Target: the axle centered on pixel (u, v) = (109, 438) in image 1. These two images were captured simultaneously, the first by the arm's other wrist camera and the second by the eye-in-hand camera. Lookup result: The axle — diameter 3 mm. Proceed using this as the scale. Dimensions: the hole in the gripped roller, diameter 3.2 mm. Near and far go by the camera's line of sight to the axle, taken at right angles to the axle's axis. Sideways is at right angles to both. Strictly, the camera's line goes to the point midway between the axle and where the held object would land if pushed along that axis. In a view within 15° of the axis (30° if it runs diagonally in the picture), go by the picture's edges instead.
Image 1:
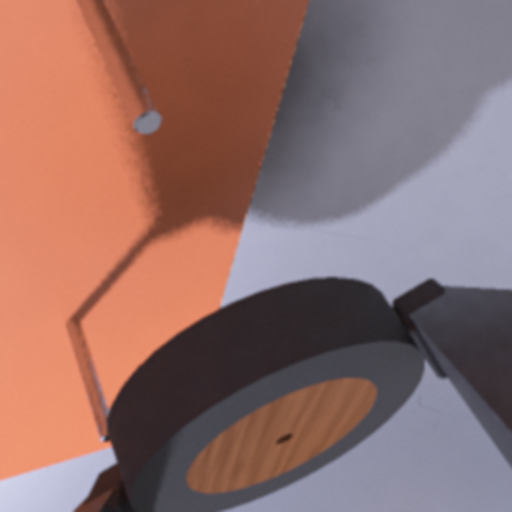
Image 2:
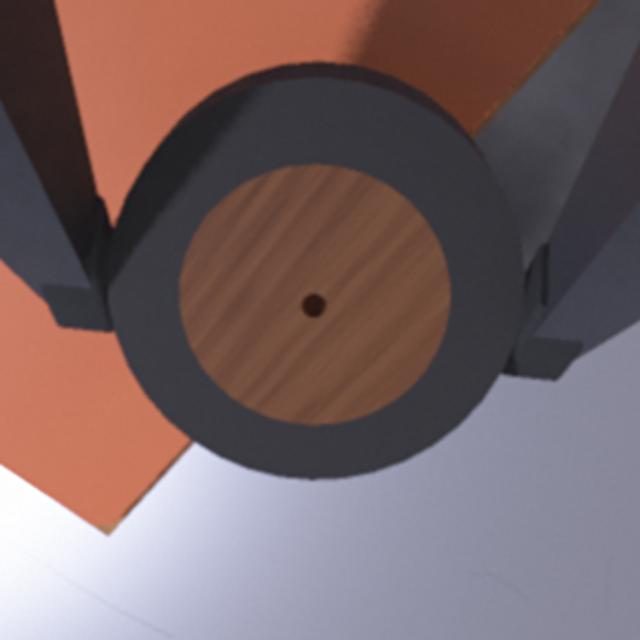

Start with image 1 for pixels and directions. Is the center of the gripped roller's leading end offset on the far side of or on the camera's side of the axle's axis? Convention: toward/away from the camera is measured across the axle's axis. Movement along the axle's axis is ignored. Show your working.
Image 1: leading end at (252, 372), axle at (109, 438)
Image 2: leading end at (316, 270), axle at (115, 237)
Let g be the gap along the axis, d the offset away from image 1's camera, and s the offset to the right in image 1
s ≈ 27.2 mm
In image 1 it looks -2.0 mm out along the axis: 0.92 g + 0.39 d - 0.04 s = -2.0
In image 2 it looks -13.3 mm out along the axis: 0.38 g + 0.89 d - 0.25 s = -13.3
Solving: g = 2.6 mm, d = -8.4 mm
So: camera's side

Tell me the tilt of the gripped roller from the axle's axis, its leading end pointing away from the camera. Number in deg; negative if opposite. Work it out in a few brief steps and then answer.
Leading end at (252, 372)
10 mm back along its center line: (277, 423)
If it were straight, that would be at (276, 423)
The difference has a component of 0.1 px towards the camera
At about 2.19 px/mm, that's 0.1 / 2.19 = 0.0 mm
Its rear end leans asin(0.0 / 10) = 0° that way
So: 0
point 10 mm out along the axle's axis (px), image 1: (125, 491)
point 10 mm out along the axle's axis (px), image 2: (98, 261)
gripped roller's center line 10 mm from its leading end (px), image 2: (314, 297)
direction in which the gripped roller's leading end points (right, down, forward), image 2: [0.04, -0.57, 0.82]
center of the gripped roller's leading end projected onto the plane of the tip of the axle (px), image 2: (316, 264)
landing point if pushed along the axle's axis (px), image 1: (246, 359)

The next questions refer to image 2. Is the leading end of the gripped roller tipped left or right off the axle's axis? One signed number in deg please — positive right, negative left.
-1

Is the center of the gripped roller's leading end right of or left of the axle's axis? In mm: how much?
27.1 mm right

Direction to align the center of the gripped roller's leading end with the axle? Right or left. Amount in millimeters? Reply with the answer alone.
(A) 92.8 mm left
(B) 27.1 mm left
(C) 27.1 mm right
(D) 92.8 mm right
B
